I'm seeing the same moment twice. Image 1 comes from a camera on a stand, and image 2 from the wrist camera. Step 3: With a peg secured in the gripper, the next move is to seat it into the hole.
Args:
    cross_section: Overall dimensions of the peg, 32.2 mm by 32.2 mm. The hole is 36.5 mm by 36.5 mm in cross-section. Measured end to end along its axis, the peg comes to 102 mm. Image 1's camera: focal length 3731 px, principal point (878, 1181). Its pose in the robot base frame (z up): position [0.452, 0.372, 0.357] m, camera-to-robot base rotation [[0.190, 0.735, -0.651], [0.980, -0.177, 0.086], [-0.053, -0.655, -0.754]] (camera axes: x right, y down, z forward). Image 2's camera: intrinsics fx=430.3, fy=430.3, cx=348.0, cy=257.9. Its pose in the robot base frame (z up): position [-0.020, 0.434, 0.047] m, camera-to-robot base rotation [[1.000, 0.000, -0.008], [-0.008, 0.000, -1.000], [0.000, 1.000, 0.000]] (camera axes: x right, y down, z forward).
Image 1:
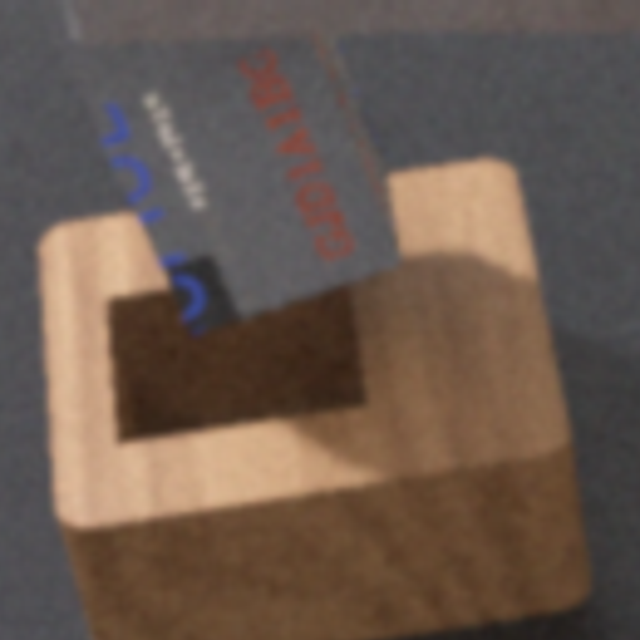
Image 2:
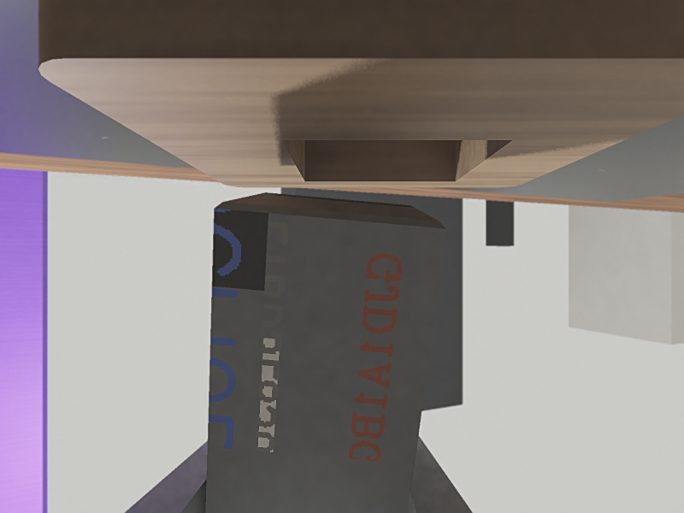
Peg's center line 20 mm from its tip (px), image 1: (241, 130)
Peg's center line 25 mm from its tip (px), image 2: (324, 338)
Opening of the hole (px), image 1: (234, 351)
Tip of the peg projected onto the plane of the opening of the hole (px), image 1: (303, 300)
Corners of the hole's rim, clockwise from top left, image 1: (104, 297), (346, 260), (368, 406), (116, 445)
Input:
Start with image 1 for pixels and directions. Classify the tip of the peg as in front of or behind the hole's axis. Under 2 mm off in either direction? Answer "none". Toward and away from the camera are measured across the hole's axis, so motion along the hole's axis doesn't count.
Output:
Behind
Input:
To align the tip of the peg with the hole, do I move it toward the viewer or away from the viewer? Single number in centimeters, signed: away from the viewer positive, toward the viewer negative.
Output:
-0.94
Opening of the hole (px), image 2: (386, 165)
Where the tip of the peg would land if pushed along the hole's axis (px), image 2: (335, 151)
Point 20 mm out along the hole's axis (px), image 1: (208, 236)
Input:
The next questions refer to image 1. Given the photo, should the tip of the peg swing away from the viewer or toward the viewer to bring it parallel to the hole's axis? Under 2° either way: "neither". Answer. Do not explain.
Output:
Away
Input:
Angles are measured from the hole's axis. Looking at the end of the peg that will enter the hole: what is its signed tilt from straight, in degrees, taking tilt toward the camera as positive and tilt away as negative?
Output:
6°
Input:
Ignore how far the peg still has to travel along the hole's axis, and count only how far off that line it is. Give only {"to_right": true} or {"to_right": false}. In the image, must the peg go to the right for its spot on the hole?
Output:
{"to_right": false}
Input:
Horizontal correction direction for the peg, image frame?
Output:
left
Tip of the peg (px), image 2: (335, 203)
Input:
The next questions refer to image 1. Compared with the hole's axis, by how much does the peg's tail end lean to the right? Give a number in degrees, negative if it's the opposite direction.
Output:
-11
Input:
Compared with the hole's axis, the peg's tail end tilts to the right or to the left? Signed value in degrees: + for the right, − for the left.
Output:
-11
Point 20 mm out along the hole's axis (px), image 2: (386, 265)
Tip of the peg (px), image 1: (292, 248)
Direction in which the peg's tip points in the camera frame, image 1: [0.26, 0.67, 0.70]
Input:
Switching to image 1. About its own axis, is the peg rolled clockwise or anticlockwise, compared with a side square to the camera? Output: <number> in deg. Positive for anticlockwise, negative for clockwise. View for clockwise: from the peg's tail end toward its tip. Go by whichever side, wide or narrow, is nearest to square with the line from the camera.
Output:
-8
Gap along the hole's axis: 0.91 cm
